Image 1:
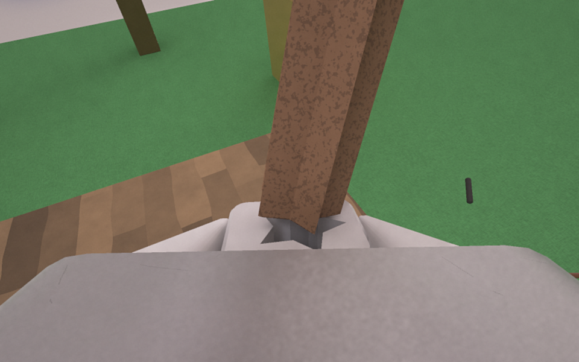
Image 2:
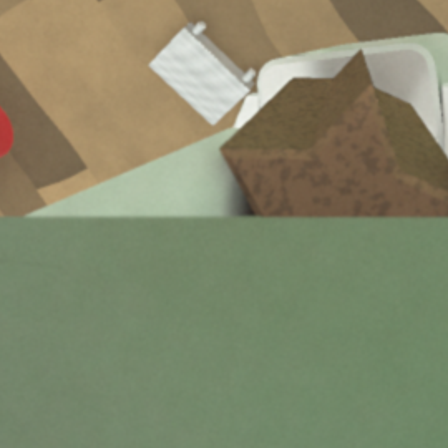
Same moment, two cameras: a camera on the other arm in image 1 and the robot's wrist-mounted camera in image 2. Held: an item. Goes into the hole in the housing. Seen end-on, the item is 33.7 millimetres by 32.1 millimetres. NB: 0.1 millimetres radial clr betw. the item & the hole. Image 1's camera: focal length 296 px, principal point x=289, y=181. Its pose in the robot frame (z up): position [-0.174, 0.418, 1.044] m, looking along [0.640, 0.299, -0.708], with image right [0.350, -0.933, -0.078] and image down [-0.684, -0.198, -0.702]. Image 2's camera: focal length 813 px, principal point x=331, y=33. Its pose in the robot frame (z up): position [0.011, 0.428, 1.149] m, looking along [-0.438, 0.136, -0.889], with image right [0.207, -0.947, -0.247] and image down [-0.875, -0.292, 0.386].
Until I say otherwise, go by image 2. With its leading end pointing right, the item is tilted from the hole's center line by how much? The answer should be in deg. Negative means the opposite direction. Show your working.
Leading end at x=347, y=109
50 mm back along its center line: x=346, y=134
If it were straight, that would be at x=299, y=137
The difference has a component of 45.6 px right
At about 4.44 px/mm, that's 45.6 / 4.44 = 10.3 mm
Its tail end leans asin(10.3 / 50) = 12° that way, so its leading end points left
Final answer: -12
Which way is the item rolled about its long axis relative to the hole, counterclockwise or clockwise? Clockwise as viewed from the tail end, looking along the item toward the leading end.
clockwise
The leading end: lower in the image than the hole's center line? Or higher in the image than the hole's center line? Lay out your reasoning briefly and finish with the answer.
Leading end at x=347, y=109, hole at x=355, y=126
Gap along the axis ≈ 3.6 mm
Pushed straight in, it lands at x=350, y=107
Its miss has a component of 18.8 px up in the image
Scale that way ≈ 3.51 px/mm
Offset = 18.8 / 3.51 = 5.4 mm
Final answer: higher
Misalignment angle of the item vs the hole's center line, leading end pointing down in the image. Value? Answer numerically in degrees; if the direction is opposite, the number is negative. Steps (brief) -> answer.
Leading end at x=347, y=109
50 mm back along its center line: x=346, y=134
If it were straight, that would be at x=299, y=137
The difference has a component of 4.0 px up in the image
At about 4.55 px/mm, that's 4.0 / 4.55 = 0.9 mm
Its tail end leans asin(0.9 / 50) = 1° that way, so its leading end points down in the image
Final answer: +1
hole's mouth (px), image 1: x=299, y=224
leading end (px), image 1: x=295, y=209
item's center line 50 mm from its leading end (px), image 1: x=325, y=76
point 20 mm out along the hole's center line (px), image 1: x=298, y=176
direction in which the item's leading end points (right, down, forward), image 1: [-0.18, 0.90, 0.41]
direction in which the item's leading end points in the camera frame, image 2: [0.03, -0.02, 1.00]
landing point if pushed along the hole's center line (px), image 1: x=296, y=217
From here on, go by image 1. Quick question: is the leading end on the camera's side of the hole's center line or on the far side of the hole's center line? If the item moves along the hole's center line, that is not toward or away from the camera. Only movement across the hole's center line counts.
far side
